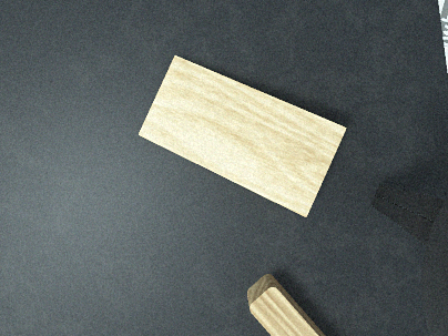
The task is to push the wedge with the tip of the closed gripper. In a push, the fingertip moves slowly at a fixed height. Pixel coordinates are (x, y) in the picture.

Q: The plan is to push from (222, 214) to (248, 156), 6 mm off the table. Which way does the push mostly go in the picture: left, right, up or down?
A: up

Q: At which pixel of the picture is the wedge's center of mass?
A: (257, 140)

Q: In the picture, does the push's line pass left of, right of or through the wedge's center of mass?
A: Through it

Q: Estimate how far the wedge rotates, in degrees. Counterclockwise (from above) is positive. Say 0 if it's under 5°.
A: 0
